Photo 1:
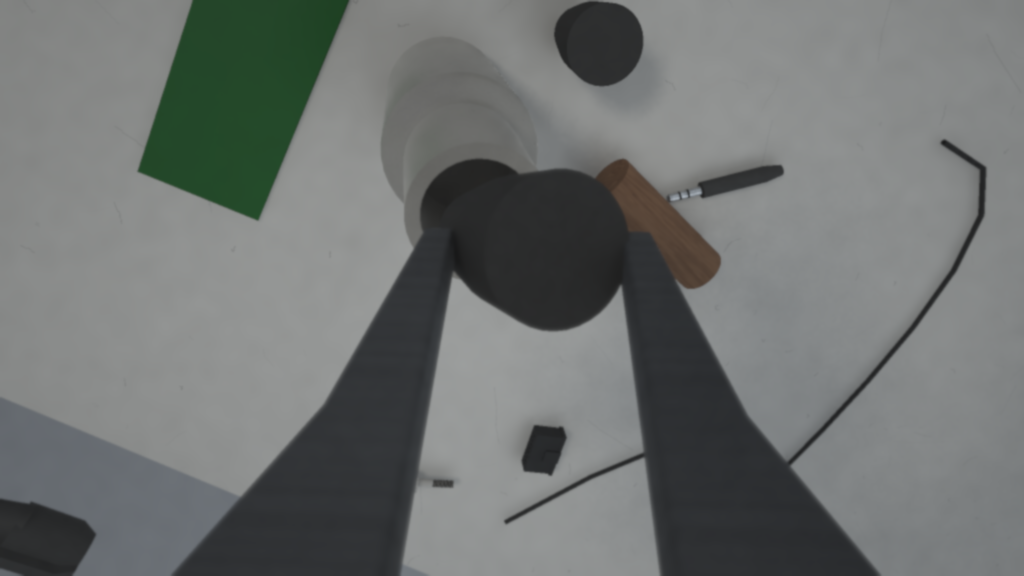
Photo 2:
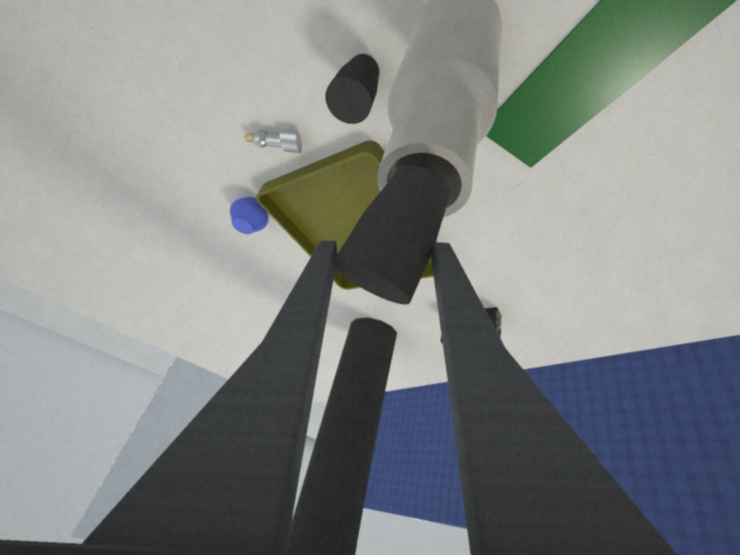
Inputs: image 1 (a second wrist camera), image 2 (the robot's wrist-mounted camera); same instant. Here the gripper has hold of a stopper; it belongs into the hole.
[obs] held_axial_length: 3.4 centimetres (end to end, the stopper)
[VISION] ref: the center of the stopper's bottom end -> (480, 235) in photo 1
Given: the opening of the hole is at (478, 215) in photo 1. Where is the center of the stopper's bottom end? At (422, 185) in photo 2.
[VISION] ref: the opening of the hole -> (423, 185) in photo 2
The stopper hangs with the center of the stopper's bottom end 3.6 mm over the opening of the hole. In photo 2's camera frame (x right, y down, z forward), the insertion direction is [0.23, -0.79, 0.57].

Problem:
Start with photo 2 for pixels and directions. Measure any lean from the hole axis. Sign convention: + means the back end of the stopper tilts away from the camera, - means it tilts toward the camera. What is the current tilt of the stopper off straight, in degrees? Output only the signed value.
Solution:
+19
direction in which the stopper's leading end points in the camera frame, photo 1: [-0.39, -0.15, 0.91]
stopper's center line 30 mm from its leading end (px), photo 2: (376, 271)
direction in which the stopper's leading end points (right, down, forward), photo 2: [0.46, -0.86, 0.24]

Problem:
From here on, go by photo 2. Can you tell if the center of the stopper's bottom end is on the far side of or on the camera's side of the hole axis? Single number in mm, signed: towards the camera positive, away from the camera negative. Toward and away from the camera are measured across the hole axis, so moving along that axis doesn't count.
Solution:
3
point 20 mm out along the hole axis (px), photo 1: (490, 258)
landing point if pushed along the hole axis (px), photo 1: (478, 228)

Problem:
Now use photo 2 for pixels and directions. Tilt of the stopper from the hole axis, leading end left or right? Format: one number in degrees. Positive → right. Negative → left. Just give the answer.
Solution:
13

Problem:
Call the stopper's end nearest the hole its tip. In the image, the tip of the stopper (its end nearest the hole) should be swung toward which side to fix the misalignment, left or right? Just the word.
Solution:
left
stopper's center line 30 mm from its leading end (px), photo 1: (549, 249)
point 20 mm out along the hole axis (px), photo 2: (412, 231)
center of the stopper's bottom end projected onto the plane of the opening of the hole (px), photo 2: (424, 178)
